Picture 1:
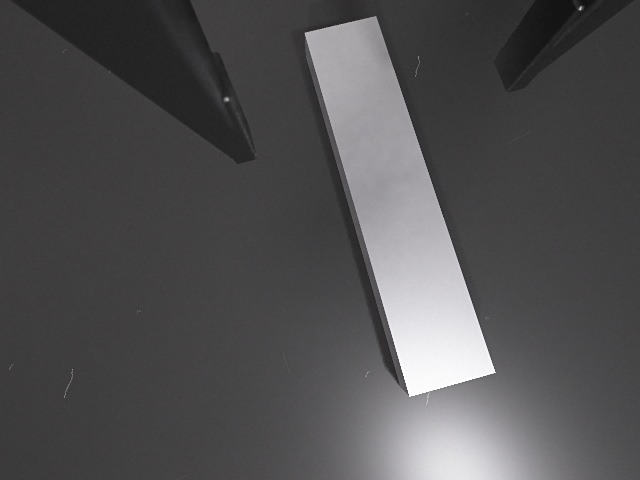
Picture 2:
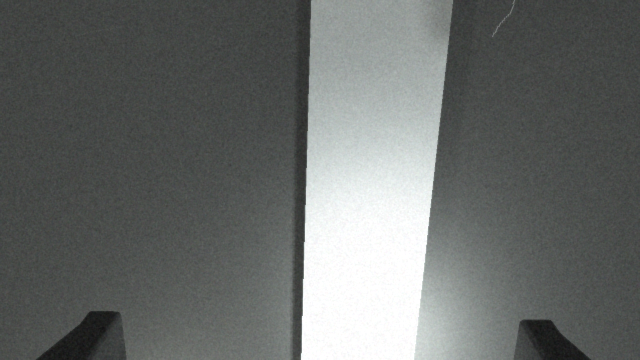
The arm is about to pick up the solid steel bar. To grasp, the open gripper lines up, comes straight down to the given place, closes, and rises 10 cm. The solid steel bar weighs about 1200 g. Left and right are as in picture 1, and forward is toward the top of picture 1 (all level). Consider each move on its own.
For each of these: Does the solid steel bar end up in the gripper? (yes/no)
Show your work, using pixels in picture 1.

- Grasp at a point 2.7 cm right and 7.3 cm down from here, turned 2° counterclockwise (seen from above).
Open fingertips: [331, 207] and [480, 162]
Their height above the table: 1.1 cm
Way in: clear.
The fingers overlap it by 0.8 cm from their tips.
Width at the pads: 4.0 cm
Once gripped, the pads press on it head-on.
Weight: about 1200 g
Center of mass: [387, 193], 0.1 cm horizontally from the middle of where it's gripped
The pads can hold that.
Answer: yes

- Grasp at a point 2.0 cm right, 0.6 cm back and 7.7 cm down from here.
Open fingertips: [317, 218] and [466, 177]
Their height above the table: 0.8 cm
Way in: clear.
The fingers overlap it by 1.1 cm from their tips.
Width at the pads: 4.0 cm
Once gripped, the pads press on it head-on.
Weight: about 1200 g
Center of mass: [387, 193], 0.3 cm horizontally from the middle of where it's gripped
The pads can hold that.
Answer: yes

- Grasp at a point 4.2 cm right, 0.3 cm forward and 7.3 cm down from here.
Open fingertips: [359, 200] and [510, 159]
Their height above the table: 1.1 cm
Way in: a finger hits the solid steel bar at [363, 207].
Answer: no

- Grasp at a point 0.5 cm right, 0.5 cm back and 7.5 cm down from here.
Open fingertips: [289, 215] and [440, 174]
Their height above the table: 0.9 cm
Way in: clear.
The fingers overlap it by 1.0 cm from their tips.
Width at the pads: 4.0 cm
Once gripped, the pads press on it head-on.
Weight: about 1200 g
Center of mass: [387, 193], 0.2 cm horizontally from the middle of where it's gripped
The pads can hold that.
Answer: yes

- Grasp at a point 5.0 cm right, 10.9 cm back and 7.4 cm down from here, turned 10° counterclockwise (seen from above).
Open fingertips: [389, 449] and [542, 366]
Their height above the table: 1.0 cm
Way in: clear.
Between the pads: nothing. They close 0.6 cm to the side of it.
Answer: no
